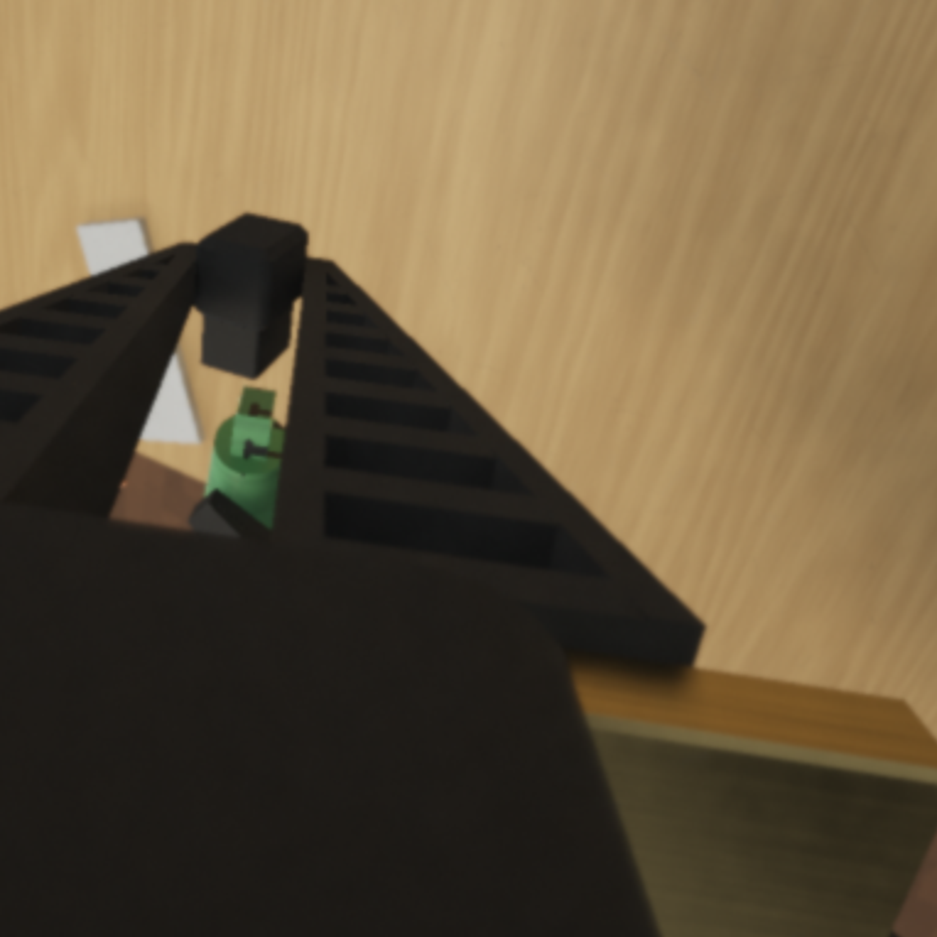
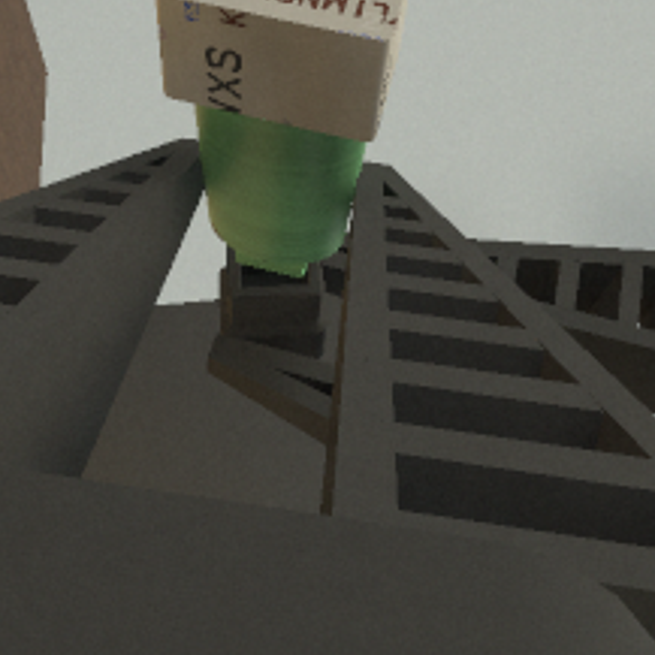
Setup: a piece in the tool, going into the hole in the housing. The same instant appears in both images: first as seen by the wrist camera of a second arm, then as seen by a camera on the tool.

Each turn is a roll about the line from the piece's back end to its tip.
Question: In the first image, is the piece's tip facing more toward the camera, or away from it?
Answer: toward
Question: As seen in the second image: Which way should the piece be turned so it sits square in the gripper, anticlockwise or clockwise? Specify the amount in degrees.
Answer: 7 degrees anticlockwise
